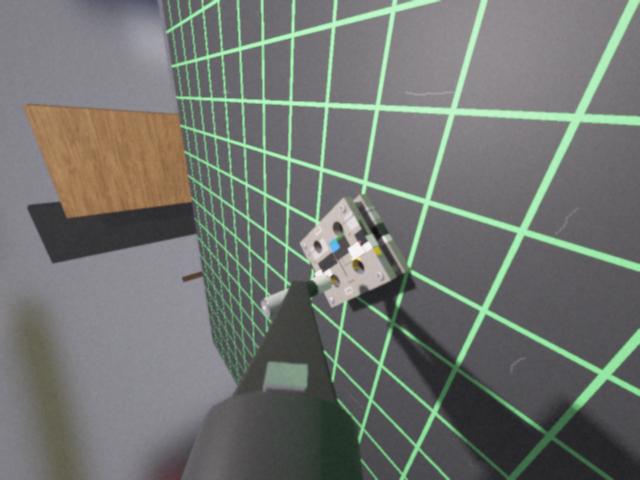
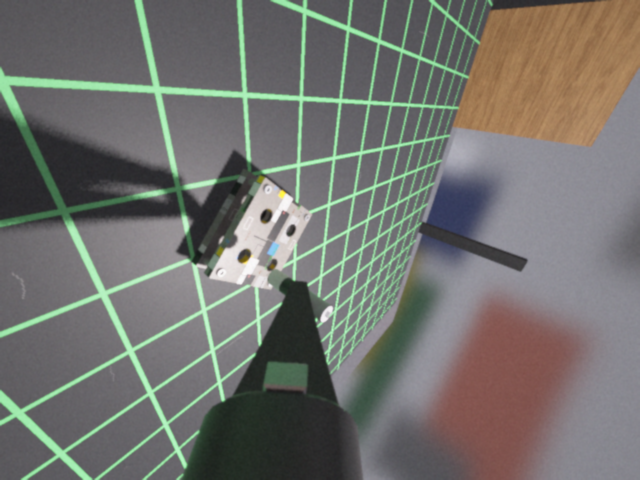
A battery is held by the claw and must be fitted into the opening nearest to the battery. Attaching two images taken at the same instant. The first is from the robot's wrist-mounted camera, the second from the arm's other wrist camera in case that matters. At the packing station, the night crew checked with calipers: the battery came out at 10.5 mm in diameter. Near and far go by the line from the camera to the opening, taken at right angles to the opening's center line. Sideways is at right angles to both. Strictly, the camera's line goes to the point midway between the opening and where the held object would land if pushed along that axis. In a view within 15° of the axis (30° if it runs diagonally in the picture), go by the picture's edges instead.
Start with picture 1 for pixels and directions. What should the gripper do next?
It's lined up and straight, so guide it straight in.
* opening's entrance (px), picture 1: x=358, y=267
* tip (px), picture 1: x=326, y=281
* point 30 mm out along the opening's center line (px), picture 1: x=326, y=281
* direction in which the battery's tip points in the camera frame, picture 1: [0.76, -0.23, 0.61]
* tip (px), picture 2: x=273, y=276
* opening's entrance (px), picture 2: x=244, y=256
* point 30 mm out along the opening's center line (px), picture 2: x=273, y=276
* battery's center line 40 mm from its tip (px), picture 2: x=321, y=310
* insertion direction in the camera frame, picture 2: [-0.76, -0.39, 0.53]
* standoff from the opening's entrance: 30.2 mm
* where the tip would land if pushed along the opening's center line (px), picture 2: x=244, y=256
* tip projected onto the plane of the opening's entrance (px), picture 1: x=358, y=267
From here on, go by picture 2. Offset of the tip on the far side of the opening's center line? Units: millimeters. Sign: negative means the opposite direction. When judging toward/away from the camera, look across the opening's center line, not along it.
-0.1
